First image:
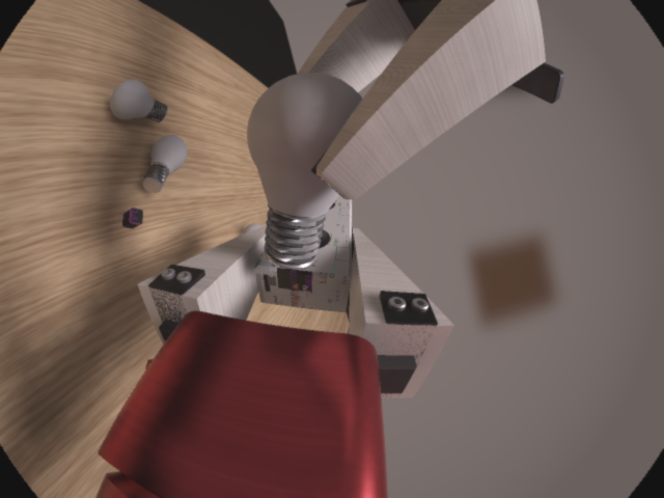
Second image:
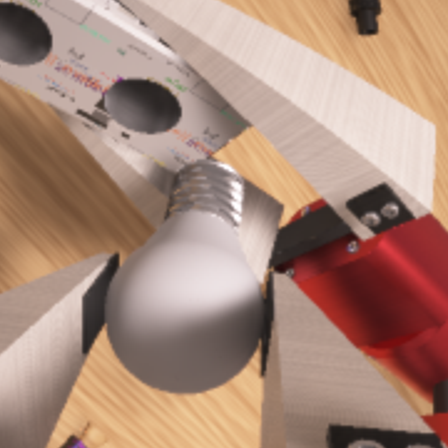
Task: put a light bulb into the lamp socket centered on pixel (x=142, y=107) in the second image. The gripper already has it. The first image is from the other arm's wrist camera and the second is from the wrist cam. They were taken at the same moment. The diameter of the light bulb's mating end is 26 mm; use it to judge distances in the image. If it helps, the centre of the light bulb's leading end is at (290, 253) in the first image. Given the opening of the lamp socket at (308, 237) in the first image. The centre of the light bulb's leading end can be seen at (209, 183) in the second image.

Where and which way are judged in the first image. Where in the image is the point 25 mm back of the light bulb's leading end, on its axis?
(297, 205)
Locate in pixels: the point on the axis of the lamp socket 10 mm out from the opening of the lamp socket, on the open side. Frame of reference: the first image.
(308, 223)
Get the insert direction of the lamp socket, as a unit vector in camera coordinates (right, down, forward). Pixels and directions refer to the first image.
[-0.07, 0.82, 0.57]
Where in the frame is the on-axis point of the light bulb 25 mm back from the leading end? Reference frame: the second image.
(199, 236)
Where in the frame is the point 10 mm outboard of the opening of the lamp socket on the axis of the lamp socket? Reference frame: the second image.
(135, 128)
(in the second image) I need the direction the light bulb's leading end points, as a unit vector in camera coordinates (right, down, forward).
[0.12, -0.84, 0.53]
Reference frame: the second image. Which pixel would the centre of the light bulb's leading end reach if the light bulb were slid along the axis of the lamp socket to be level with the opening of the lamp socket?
(215, 158)
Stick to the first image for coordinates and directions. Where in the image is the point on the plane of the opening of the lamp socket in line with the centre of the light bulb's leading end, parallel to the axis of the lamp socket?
(291, 272)
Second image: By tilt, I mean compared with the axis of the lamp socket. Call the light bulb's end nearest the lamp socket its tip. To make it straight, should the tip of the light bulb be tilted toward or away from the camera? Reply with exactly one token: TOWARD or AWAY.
TOWARD
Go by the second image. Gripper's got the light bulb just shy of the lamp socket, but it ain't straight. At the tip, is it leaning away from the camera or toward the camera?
Away
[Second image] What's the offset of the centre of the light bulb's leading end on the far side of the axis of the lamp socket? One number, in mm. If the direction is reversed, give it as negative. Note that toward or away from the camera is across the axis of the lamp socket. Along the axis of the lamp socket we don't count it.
18
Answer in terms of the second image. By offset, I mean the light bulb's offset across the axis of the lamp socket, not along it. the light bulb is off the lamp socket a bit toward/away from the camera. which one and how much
away, 18 mm
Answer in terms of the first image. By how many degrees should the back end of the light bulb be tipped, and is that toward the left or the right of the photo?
8.0°, toward the left.
